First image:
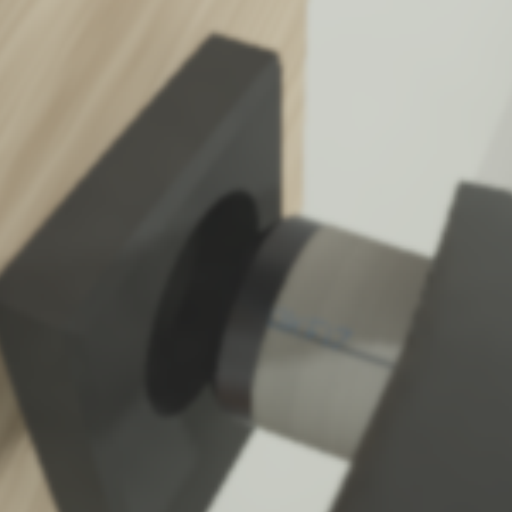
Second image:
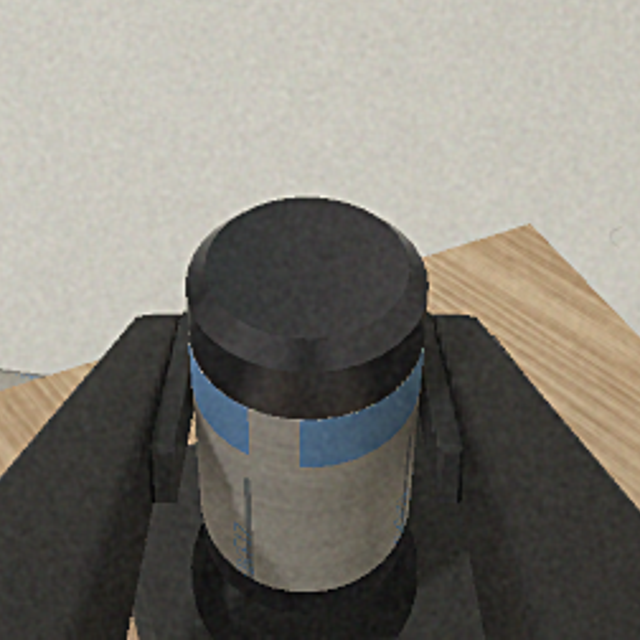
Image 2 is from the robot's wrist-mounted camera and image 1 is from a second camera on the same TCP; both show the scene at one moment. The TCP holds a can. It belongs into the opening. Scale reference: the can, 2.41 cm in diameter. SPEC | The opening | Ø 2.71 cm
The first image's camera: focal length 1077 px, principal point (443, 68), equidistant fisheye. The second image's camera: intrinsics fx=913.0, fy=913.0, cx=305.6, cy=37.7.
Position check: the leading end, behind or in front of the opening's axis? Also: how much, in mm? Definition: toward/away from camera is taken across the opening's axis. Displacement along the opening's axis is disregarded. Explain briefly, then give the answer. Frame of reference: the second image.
The second image: leading end at (304, 520), opening at (304, 559)
The first image: leading end at (248, 309), opening at (206, 304)
Let g be the gap along the axis, d the offset away from the second image's camera, and s the offset to the right in the second image
s ≈ 0.0 mm
In the second image it looks 4.1 mm out along the axis: 0.51 g + 0.86 d = 4.1
In the first image it looks 4.6 mm out along the axis: 0.94 g + 0.29 d + 0.18 s = 4.6
Solving: g = 4.2 mm, d = 2.3 mm
Answer: behind, 2.3 mm
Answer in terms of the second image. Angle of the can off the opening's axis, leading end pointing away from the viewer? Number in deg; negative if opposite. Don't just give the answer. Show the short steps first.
Leading end at (304, 520)
30 mm back along its center line: (306, 338)
If it were straight, that would be at (304, 342)
The difference has a component of 3.9 px away from the viewer
At about 7.5 px/mm, that's 3.9 / 7.5 = 0.5 mm
Its back end leans asin(0.5 / 30) = 1° that way, so its leading end points toward the viewer
Answer: -1
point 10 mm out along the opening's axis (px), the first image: (288, 335)
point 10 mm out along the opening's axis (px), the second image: (304, 507)
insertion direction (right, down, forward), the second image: [0.00, 0.87, 0.49]
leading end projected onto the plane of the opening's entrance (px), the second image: (304, 541)
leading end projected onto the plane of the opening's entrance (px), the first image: (215, 297)
